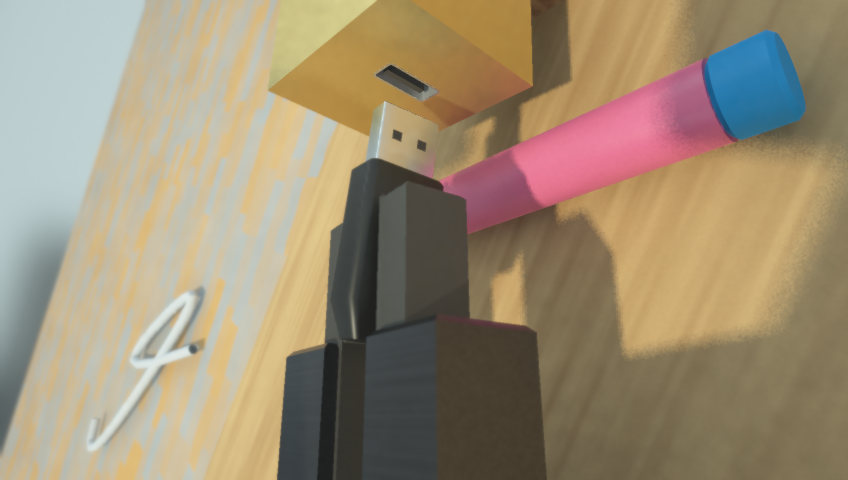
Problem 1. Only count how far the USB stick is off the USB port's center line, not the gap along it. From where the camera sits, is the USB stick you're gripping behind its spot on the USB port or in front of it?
In front
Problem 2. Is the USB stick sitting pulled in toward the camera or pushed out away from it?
Pulled in toward the camera, 3 mm.
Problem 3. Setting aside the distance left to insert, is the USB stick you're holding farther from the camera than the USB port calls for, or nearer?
Nearer
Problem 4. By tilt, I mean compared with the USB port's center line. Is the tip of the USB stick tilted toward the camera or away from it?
toward
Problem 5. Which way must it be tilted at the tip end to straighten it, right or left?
left
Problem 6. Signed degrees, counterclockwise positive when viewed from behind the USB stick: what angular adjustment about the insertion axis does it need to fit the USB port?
-8
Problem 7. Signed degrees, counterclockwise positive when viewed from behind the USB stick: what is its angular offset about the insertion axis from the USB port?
+8
